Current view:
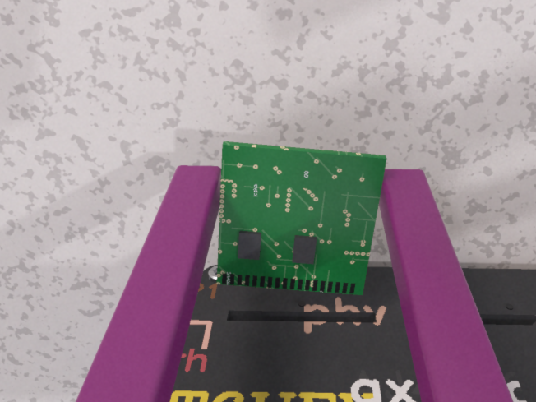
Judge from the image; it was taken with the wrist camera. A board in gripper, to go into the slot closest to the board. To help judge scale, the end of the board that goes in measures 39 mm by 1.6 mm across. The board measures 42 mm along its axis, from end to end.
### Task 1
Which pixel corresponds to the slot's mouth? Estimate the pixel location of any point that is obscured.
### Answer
[301, 316]
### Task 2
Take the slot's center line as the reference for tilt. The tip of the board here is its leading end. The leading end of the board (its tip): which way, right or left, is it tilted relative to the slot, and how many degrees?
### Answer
Left, 4°
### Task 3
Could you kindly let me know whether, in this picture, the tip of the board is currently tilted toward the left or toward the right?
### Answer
The tip is tilted toward the left.
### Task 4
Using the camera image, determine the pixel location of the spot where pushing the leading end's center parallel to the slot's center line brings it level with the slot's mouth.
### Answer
[289, 319]
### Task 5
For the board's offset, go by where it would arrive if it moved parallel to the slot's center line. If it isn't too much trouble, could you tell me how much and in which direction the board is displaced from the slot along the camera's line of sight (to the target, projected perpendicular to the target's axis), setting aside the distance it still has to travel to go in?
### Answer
1.2 mm toward the camera
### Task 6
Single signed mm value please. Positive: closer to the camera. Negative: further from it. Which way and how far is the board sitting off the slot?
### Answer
1.2
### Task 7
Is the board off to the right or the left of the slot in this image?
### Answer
The left
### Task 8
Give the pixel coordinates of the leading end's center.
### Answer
[289, 288]
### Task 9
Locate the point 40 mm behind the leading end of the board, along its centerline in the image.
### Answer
[304, 156]
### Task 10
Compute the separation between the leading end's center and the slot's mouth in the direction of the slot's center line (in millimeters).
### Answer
11.0 mm
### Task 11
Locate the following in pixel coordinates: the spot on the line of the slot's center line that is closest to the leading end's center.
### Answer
[302, 285]
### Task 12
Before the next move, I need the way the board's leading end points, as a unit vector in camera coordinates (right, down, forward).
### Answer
[-0.10, 0.91, 0.40]
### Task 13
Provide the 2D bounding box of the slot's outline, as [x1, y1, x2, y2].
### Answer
[226, 310, 376, 322]
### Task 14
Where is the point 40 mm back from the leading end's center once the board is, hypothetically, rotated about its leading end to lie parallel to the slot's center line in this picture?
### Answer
[291, 156]
